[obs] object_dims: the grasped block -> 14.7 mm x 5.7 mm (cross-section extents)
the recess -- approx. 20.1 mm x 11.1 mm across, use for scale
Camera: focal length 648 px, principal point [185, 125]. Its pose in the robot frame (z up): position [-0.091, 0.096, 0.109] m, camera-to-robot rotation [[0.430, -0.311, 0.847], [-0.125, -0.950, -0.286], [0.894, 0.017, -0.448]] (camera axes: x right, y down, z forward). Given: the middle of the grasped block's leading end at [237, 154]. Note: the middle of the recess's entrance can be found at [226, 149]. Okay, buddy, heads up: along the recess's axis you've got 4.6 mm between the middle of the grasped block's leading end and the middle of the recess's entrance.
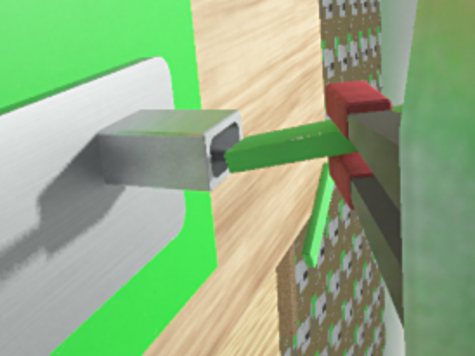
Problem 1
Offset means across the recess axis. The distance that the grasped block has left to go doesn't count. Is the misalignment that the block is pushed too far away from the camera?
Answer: No

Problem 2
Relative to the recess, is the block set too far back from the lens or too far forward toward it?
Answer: Too far forward toward the lens, 3.3 mm.

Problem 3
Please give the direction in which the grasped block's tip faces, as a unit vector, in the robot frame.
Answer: [0.01, -0.22, -0.97]

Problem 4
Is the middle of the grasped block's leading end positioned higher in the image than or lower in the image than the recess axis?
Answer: Lower

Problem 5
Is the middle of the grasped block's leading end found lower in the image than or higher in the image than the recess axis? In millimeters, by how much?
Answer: Lower, 1.4 mm

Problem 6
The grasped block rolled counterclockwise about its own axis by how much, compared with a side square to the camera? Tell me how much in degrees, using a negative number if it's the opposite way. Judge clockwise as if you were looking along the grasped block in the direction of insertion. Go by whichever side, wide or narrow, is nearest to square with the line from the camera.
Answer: 13

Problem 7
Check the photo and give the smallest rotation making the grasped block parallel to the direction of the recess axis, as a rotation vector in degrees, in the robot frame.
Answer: [13, 1, 0]

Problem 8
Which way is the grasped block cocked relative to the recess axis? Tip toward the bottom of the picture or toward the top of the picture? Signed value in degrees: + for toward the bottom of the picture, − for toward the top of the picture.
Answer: 12

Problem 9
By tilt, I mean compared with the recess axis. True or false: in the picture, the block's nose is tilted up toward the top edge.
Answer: False
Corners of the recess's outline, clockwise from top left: [208, 139], [238, 118], [241, 157], [212, 182]
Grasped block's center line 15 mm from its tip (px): [291, 144]
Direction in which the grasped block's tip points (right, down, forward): [-0.84, 0.19, 0.51]
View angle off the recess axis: 67°
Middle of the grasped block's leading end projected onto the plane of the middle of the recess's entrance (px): [220, 154]
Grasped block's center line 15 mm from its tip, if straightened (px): [294, 157]
